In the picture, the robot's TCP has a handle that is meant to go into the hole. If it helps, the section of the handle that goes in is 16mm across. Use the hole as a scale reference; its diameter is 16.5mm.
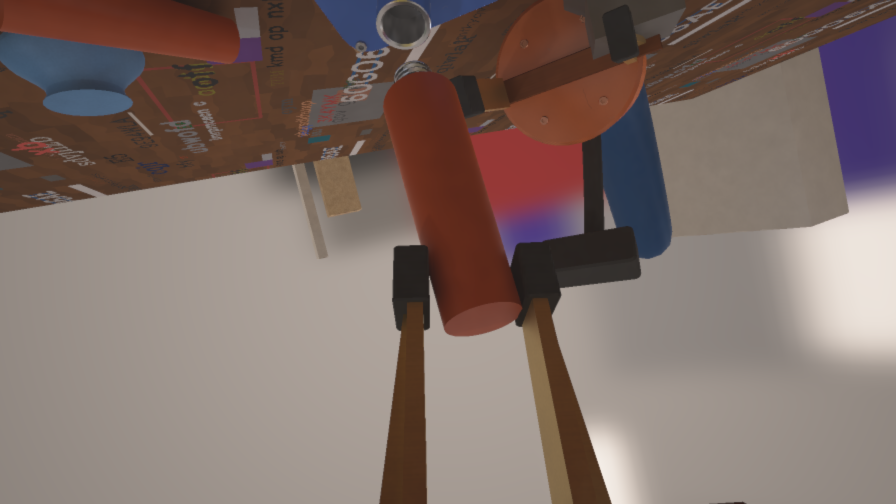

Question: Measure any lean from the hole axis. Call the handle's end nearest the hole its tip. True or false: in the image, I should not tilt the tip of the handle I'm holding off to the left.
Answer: True
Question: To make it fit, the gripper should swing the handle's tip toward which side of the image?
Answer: Right
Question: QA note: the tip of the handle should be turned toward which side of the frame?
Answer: Right
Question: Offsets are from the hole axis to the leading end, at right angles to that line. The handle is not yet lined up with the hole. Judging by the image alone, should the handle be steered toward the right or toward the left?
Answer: Toward the left
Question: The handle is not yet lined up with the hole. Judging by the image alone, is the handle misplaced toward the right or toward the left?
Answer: Toward the right
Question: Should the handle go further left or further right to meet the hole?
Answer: left
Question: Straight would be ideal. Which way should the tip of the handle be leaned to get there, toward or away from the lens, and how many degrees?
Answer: Toward the lens, 6°
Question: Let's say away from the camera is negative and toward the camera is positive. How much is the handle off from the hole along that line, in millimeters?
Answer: -10.1 mm
